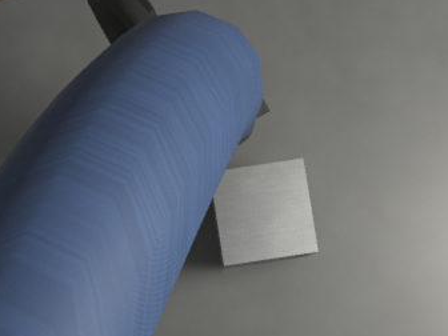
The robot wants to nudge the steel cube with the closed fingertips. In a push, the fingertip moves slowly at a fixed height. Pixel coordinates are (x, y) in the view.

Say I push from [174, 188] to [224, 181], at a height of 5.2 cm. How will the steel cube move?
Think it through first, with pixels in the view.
In the view, it goes mostly right.
The center of mass is at [260, 216].
The push's line passes above the center of mass.
Pushing right, above the center of mass, turns it clockwise.
Answer: It slides, and turns clockwise by about 15° (seen from above).
